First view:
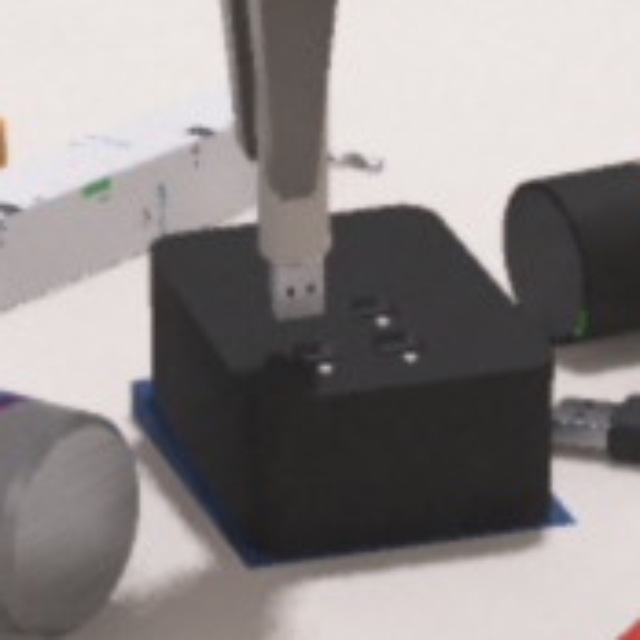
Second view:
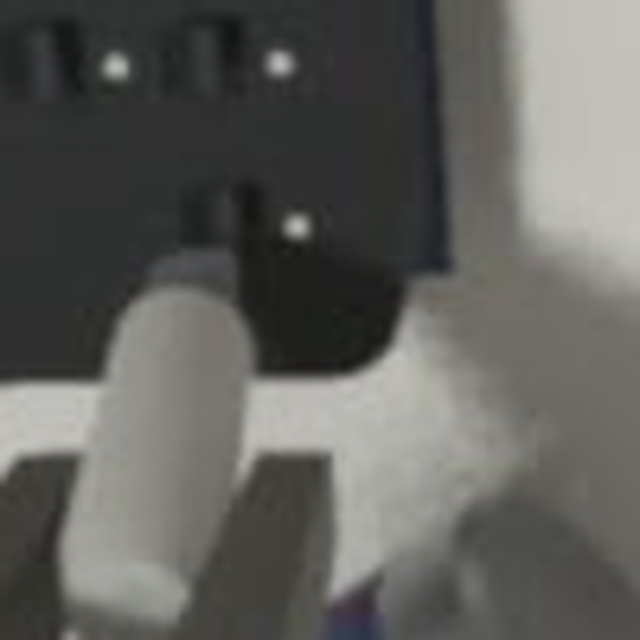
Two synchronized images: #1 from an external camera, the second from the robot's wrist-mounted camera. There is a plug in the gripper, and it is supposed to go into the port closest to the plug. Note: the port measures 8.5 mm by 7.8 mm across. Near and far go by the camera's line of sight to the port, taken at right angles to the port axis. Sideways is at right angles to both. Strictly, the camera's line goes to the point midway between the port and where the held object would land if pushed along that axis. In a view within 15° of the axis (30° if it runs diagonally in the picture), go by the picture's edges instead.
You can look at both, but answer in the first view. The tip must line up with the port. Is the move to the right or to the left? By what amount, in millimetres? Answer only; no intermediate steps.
Right, 3.0 mm

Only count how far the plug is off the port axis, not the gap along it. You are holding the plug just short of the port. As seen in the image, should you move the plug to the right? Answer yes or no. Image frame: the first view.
Yes

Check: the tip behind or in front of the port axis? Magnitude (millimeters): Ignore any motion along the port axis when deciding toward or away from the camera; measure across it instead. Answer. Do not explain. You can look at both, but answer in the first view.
Behind, 0.3 mm

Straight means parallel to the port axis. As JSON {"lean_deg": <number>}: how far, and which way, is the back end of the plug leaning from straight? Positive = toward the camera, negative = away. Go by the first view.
{"lean_deg": 6}

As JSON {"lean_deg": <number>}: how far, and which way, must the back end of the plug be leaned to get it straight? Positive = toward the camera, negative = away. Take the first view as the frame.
{"lean_deg": -6}

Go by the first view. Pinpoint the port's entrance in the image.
(313, 353)

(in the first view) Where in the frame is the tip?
(295, 307)

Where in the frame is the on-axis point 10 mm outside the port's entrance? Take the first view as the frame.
(313, 302)

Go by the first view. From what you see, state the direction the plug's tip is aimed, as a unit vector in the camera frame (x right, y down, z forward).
[0.12, 0.87, 0.49]

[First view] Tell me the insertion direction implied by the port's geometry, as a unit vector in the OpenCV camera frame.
[0.09, 0.92, 0.39]

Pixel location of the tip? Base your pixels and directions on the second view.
(196, 291)

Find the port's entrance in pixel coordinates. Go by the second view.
(224, 226)

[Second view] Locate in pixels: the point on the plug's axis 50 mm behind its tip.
(137, 595)

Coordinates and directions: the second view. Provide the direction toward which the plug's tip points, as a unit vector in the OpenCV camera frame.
[-0.10, -0.51, 0.85]

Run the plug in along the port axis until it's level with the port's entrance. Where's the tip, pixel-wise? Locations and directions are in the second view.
(215, 255)

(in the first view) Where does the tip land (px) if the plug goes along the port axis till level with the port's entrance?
(295, 352)

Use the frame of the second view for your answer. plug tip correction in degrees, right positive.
6

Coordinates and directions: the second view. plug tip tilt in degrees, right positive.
-6
